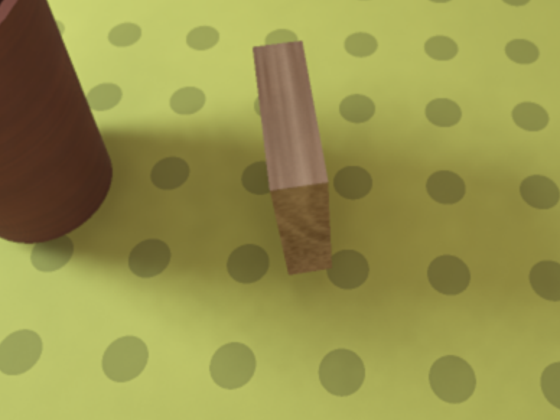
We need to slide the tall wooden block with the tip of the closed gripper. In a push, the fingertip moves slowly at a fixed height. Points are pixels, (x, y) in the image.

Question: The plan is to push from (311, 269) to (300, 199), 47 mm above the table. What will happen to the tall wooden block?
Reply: It slides along with almost no turn.

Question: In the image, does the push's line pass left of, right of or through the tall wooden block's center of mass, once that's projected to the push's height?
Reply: Through it

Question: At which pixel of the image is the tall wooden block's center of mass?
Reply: (295, 165)
